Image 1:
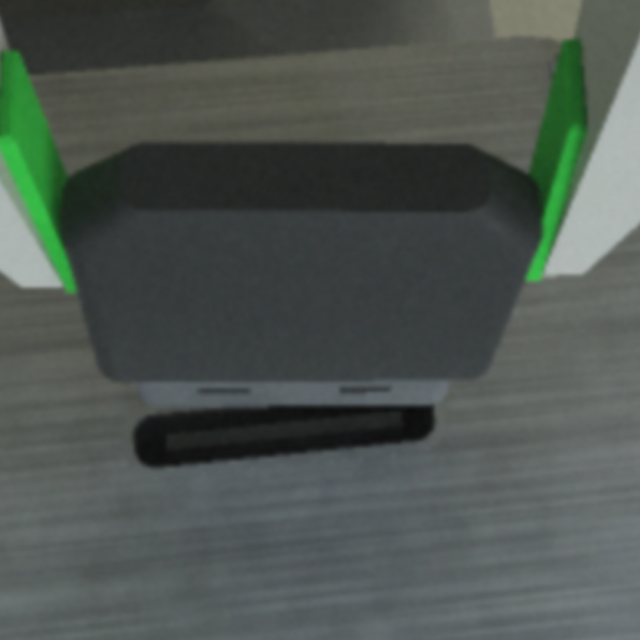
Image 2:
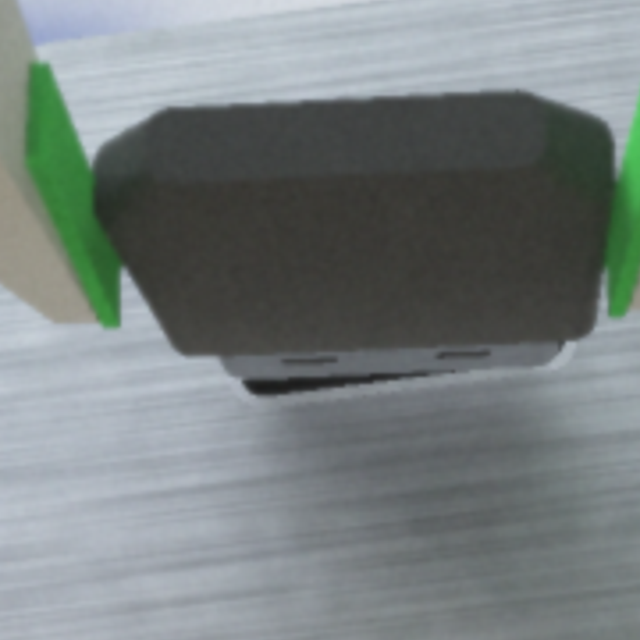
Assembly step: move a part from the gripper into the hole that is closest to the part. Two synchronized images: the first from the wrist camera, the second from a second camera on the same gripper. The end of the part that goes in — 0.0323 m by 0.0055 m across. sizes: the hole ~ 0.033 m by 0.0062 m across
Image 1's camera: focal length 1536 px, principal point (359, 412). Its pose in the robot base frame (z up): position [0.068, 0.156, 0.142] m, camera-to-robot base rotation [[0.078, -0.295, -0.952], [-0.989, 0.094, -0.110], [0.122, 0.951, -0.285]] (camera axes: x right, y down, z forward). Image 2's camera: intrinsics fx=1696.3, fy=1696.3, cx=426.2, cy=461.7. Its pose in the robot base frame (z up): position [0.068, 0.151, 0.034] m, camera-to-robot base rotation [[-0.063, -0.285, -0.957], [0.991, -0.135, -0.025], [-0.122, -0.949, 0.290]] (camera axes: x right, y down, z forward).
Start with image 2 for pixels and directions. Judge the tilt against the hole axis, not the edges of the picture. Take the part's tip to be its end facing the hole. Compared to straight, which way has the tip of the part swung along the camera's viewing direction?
Away from the camera
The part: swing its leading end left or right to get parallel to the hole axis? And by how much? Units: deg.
1° left
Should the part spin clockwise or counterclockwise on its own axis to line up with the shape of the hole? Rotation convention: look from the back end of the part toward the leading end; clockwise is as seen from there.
counterclockwise
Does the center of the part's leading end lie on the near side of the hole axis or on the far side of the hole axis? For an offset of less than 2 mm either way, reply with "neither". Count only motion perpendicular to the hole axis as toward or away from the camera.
near side
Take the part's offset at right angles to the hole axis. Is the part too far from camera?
No
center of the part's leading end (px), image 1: (293, 381)
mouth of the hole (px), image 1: (285, 427)
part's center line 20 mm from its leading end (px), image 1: (298, 306)
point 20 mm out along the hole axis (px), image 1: (286, 369)
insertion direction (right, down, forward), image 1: [-0.05, 0.29, 0.95]
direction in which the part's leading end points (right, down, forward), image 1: [-0.06, 0.32, 0.94]
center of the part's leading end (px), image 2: (389, 346)
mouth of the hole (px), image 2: (402, 350)
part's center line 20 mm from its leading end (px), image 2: (373, 270)
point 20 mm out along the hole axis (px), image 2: (390, 272)
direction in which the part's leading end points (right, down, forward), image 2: [0.05, 0.26, 0.97]
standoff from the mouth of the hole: 8 mm
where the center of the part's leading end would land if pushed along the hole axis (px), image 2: (394, 375)
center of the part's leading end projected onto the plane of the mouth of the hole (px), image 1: (292, 404)
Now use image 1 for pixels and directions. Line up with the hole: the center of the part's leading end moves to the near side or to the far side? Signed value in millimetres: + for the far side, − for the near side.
-3
